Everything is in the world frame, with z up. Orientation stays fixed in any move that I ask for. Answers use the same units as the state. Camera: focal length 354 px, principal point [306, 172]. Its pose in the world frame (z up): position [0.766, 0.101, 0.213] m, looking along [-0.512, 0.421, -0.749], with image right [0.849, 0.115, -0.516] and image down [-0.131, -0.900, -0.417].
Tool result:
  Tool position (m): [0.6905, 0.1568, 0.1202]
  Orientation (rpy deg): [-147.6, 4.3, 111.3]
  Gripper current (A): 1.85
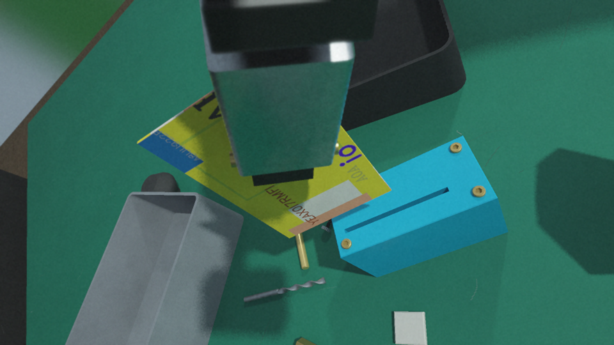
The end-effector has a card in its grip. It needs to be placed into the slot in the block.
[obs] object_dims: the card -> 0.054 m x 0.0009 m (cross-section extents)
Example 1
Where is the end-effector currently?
[0.6905, 0.1568, 0.1202]
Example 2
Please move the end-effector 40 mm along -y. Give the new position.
[0.6905, 0.1168, 0.1202]
